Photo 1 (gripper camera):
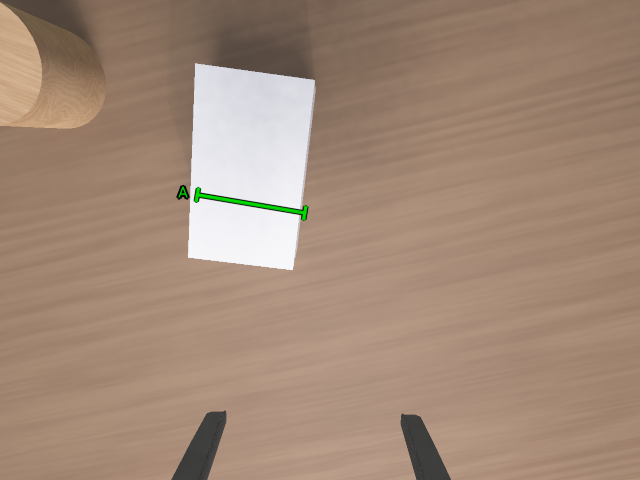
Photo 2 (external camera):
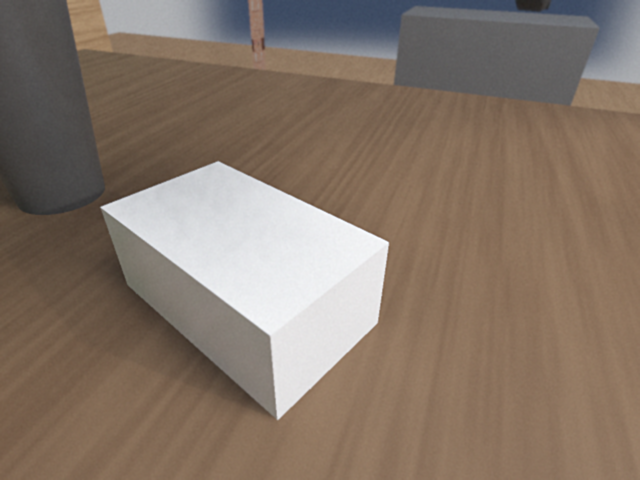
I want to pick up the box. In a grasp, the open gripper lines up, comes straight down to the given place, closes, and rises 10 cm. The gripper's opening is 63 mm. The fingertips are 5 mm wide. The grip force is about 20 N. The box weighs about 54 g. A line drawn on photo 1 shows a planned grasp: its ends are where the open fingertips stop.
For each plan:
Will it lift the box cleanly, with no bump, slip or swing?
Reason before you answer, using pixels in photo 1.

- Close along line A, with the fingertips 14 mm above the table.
Open fingertips: (197, 194) and (304, 213)
Way in: clear.
The fingers overlap it by 27 mm from their tips.
Width at the pads: 55 mm
Once gripped, the pads press on it head-on.
Weight: about 54 g
Center of mass: (254, 170), 20 mm horizontally from the middle of where it's gripped
The pads can hold that.
Answer: Yes.
